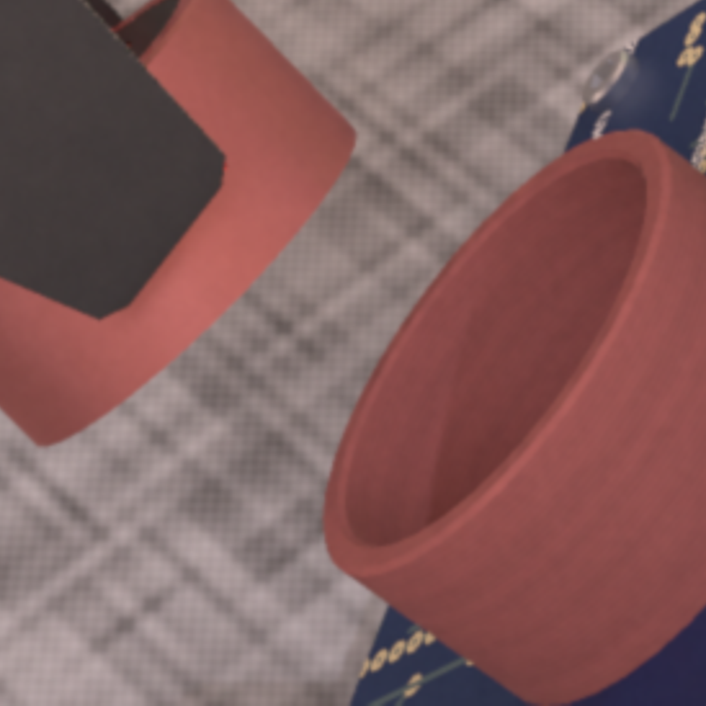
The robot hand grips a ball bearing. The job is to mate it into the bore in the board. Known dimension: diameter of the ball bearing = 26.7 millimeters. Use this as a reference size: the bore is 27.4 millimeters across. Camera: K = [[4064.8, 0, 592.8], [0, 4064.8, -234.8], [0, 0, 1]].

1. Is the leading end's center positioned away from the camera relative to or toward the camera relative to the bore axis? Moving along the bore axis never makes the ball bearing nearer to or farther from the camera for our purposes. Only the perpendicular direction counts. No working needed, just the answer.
Away
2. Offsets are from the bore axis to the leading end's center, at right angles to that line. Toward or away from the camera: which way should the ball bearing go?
Toward the camera
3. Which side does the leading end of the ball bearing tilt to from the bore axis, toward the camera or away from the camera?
Toward
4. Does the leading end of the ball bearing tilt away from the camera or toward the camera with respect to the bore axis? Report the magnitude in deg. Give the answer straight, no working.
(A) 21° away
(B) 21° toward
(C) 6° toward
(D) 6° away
C
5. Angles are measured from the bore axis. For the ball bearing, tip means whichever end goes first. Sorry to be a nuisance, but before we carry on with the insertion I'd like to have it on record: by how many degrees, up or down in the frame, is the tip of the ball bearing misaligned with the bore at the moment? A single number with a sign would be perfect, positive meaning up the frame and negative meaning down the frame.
-9°
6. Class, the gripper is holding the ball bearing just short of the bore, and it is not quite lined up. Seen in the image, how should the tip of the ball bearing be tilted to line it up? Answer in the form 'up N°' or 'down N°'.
up 9°
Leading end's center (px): [195, 284]
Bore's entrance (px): [489, 344]
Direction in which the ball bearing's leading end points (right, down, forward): [0.68, 0.72, 0.15]
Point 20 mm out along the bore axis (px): [227, 150]
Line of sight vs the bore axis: 70°
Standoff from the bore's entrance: 14 mm
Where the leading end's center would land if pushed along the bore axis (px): [375, 415]
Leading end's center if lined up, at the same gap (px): [304, 207]
